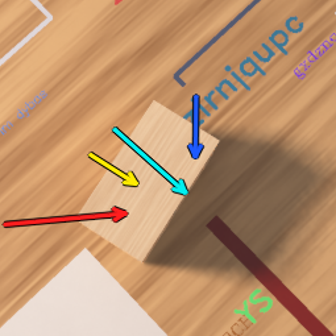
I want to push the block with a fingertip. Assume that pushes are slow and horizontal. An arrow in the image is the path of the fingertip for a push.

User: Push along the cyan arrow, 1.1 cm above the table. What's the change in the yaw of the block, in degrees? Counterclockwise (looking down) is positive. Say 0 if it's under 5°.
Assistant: -60
